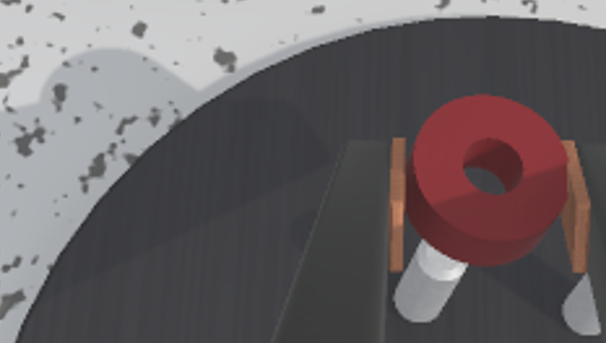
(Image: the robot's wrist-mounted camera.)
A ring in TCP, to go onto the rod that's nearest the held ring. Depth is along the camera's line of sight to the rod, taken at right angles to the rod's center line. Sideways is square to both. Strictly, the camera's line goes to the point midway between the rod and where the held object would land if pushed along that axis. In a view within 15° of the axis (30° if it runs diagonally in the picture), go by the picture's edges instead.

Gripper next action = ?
It's lined up and straight, so guide it straight on.
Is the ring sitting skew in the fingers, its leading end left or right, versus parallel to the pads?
left
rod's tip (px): (444, 253)
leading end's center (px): (477, 194)
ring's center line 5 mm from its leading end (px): (486, 178)
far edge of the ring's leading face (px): (509, 136)
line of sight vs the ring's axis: 29 degrees
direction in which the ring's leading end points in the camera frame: [-0.23, 0.49, 0.84]
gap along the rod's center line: 0.0199 m
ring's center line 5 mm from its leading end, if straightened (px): (486, 178)
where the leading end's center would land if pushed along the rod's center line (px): (444, 252)
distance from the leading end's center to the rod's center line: 0.0001 m
